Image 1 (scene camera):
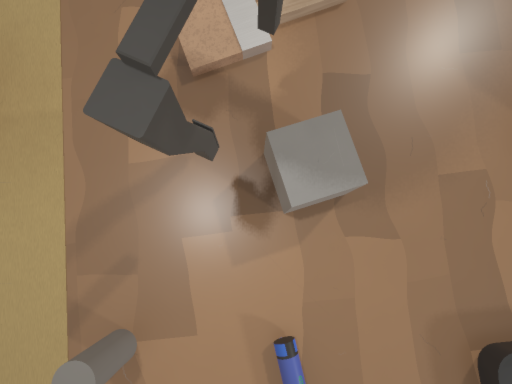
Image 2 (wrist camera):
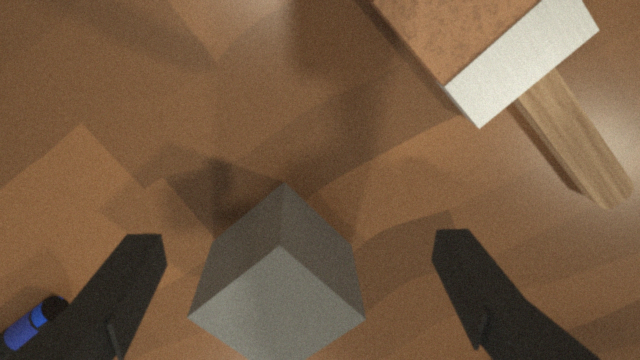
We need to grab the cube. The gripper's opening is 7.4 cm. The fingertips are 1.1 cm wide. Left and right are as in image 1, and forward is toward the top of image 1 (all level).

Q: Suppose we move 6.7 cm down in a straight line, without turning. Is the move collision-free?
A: Yes
